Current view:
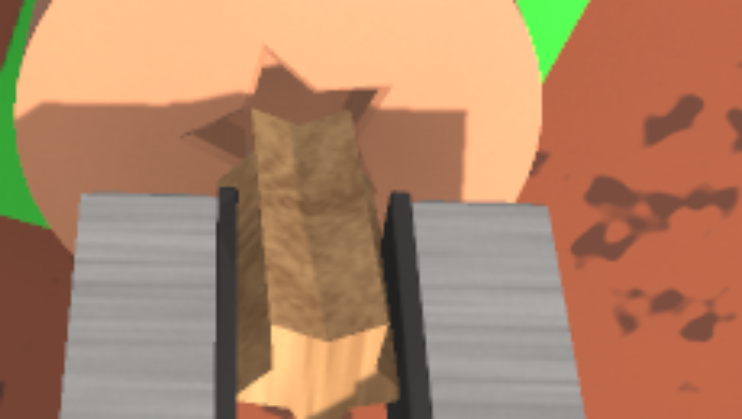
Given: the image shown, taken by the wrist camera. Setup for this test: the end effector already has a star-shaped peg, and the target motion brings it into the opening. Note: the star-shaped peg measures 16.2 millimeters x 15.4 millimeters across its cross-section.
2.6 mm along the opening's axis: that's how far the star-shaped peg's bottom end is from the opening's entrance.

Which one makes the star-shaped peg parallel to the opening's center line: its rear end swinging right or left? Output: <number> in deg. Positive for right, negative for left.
-1
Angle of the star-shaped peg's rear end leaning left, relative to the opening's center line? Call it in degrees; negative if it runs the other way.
-1
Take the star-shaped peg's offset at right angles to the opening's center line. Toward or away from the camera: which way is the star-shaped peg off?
Away from the camera
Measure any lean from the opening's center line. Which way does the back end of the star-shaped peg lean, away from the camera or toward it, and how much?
Away from the camera, 5 degrees.
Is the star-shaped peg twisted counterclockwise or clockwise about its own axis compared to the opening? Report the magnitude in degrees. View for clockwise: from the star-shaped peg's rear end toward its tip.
18° counterclockwise
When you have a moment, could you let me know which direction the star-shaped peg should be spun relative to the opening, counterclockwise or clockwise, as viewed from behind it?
Clockwise
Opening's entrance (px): (293, 140)
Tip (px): (296, 161)
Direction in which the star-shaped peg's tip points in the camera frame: [-0.03, -0.63, 0.78]
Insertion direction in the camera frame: [-0.01, -0.56, 0.83]
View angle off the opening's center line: 34°
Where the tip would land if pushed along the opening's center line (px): (295, 147)
